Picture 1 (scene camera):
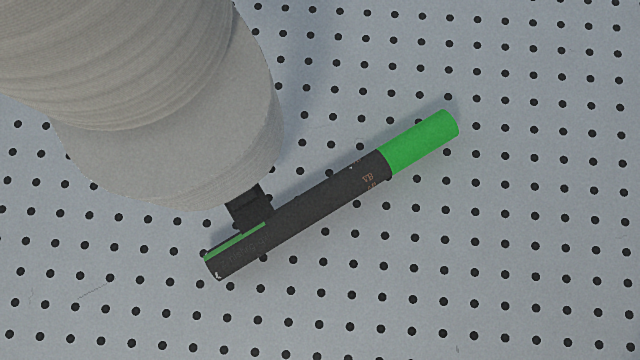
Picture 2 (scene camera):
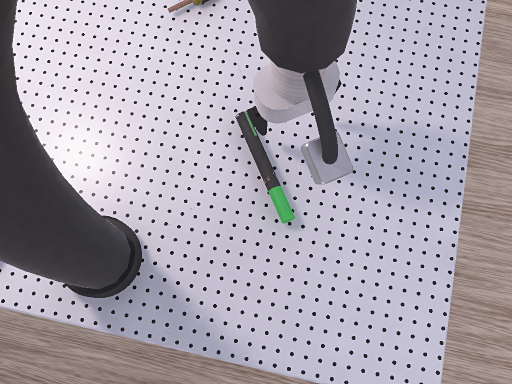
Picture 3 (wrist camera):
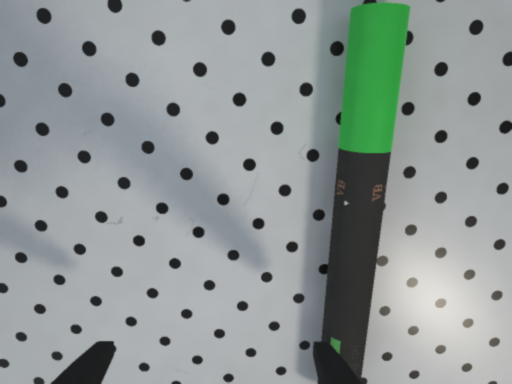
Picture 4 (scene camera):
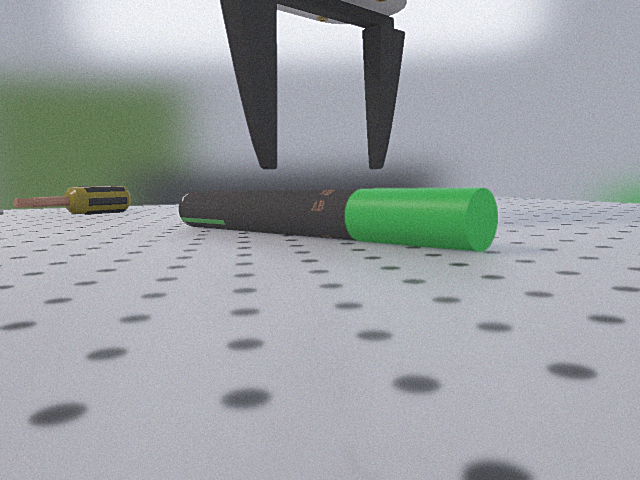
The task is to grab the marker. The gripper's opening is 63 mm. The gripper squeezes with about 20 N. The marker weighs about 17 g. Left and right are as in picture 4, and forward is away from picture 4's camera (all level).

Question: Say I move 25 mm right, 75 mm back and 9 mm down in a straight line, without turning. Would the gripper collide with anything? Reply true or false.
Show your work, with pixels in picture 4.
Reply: Path of the gripper's tip: (327, 169) to (412, 189)
Height above the table: 24 mm to 16 mm
Nothing is in the way.
Answer: false
